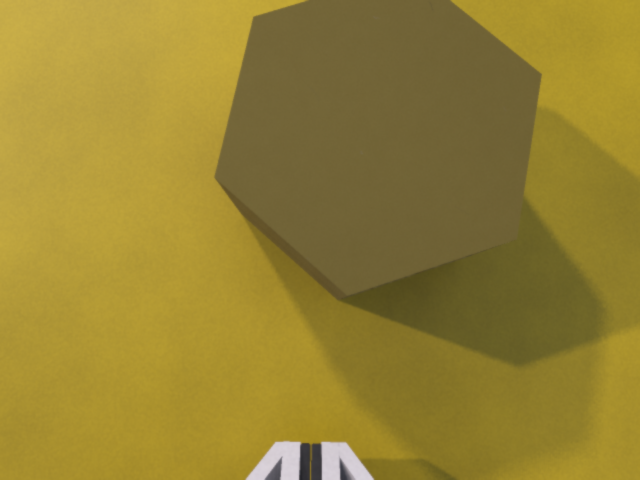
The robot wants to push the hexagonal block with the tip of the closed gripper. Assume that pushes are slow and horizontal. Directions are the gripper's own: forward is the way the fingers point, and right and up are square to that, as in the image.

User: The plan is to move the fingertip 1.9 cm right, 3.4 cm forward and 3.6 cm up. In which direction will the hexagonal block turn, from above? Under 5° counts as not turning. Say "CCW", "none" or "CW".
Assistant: CCW

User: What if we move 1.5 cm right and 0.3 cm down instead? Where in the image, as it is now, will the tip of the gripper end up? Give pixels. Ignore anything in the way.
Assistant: [381, 463]

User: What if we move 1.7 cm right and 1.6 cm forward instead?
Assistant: [387, 390]
